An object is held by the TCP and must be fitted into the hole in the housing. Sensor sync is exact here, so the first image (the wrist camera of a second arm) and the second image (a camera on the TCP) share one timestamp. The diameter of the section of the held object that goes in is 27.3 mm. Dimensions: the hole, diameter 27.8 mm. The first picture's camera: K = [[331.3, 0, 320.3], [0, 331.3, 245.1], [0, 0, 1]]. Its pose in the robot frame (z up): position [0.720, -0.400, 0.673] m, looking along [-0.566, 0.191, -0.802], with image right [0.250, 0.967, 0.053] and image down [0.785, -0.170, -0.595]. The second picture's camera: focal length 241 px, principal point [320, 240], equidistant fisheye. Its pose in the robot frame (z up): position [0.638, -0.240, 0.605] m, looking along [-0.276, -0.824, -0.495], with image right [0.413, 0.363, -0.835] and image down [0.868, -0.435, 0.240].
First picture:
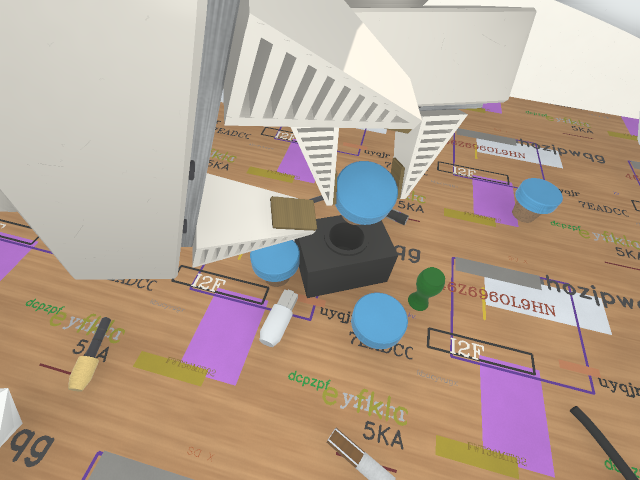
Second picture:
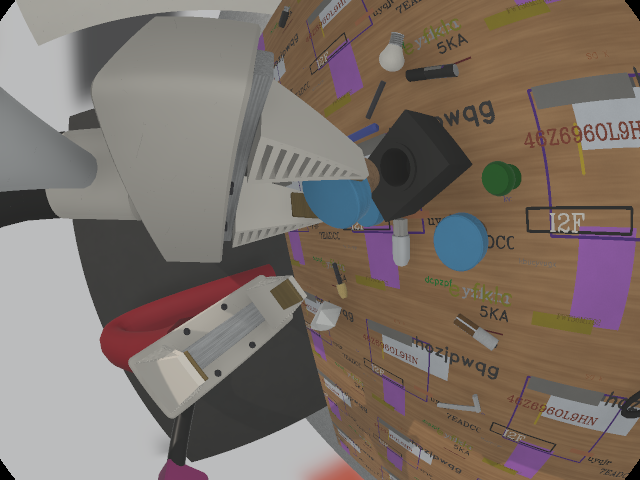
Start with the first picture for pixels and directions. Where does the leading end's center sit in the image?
[355, 210]
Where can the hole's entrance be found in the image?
[346, 235]
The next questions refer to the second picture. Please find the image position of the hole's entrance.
[394, 167]
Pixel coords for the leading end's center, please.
[363, 174]
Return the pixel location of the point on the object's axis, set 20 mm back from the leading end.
[343, 186]
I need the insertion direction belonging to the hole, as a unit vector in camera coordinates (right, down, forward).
[0.84, -0.24, 0.49]
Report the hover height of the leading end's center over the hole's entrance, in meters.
0.034
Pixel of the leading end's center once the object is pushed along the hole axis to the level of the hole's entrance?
[398, 171]
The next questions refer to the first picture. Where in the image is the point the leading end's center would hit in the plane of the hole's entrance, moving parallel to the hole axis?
[349, 239]
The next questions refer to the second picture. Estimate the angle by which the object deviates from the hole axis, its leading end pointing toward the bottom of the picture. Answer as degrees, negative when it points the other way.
-17
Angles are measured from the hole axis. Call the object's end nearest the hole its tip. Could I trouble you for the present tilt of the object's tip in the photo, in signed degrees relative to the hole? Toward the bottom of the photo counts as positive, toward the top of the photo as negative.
-17°
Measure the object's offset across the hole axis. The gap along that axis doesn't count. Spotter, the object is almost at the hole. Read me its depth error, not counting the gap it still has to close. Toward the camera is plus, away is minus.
+3 mm
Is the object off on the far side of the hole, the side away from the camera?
No
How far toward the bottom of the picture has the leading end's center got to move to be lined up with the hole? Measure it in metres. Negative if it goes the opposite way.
-0.003
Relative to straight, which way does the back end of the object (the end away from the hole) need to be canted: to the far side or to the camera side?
Far side
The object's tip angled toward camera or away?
away
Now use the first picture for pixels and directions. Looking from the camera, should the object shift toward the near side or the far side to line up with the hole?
Far side
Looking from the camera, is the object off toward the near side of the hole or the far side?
Near side
